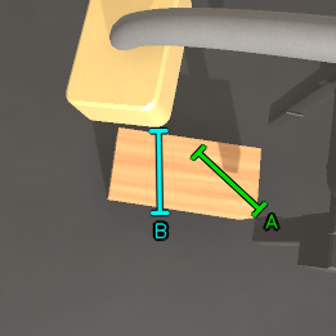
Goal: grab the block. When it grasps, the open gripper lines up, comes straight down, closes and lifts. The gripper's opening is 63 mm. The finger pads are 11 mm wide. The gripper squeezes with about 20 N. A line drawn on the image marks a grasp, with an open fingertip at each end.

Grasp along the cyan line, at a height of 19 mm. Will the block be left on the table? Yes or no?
No
